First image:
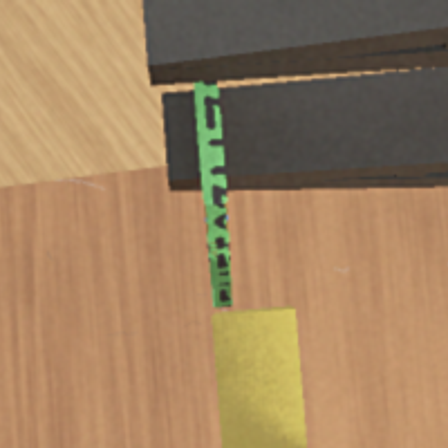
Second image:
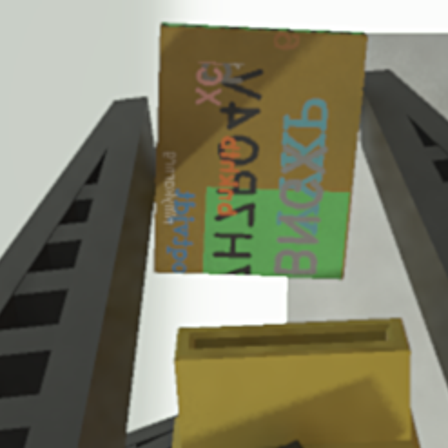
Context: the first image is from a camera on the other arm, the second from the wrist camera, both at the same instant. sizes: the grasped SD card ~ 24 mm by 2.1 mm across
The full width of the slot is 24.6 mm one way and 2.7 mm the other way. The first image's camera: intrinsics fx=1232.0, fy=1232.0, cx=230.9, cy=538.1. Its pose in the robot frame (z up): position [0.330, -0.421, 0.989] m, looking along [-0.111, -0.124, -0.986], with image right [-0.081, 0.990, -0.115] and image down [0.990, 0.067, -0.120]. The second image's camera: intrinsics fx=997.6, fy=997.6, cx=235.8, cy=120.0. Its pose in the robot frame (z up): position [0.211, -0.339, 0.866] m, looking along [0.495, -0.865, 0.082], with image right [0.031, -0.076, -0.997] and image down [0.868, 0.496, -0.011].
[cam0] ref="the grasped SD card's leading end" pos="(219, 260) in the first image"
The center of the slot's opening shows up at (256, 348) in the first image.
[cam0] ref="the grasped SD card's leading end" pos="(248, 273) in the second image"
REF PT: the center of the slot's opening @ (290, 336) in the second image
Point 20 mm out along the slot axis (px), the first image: (240, 156)
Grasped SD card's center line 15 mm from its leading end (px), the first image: (207, 119)
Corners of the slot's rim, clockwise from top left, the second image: (194, 334), (386, 326), (389, 338), (193, 346)
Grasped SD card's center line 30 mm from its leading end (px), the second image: (262, 45)
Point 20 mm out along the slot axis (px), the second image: (284, 192)
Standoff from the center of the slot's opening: 7.7 mm
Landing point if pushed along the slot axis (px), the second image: (251, 325)
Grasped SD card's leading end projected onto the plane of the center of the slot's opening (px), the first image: (225, 338)
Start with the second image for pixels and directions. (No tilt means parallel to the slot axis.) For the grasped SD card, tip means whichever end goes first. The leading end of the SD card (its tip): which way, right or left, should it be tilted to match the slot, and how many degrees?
Right, 6°
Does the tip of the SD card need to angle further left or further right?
Further right
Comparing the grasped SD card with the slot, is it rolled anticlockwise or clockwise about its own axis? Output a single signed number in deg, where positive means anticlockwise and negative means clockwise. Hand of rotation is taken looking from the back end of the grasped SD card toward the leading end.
+2
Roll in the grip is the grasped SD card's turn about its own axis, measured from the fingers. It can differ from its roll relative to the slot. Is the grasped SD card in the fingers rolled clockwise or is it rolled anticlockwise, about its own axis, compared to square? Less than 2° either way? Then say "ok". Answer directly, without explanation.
ok
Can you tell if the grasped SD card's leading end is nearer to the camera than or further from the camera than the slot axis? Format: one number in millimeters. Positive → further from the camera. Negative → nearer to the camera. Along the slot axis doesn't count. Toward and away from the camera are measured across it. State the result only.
+2.9
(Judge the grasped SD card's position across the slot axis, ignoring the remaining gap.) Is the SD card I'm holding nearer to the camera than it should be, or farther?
It's farther than it should be.
